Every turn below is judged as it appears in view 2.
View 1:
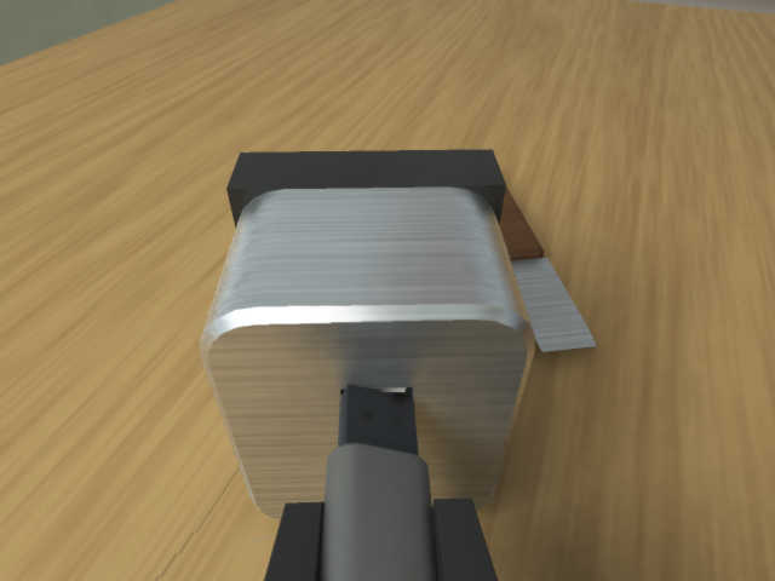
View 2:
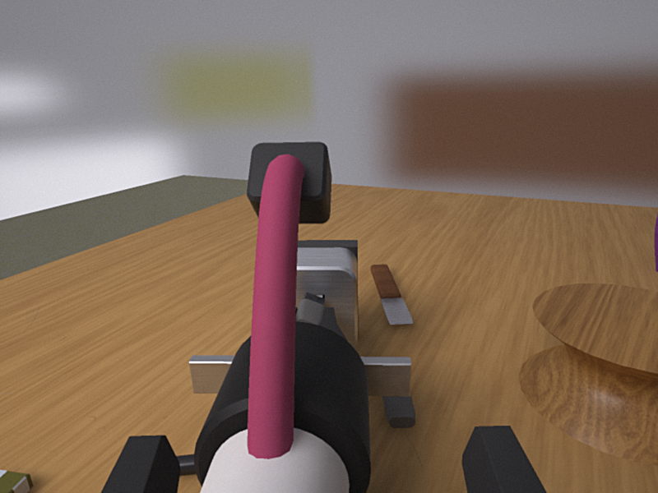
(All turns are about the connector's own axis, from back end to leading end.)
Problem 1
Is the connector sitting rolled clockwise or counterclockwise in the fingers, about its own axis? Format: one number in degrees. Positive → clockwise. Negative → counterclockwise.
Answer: 22
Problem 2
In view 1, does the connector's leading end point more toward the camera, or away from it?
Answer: away
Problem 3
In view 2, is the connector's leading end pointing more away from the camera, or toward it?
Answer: away
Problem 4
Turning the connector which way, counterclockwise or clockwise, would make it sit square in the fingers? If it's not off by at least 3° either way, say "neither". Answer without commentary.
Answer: counterclockwise
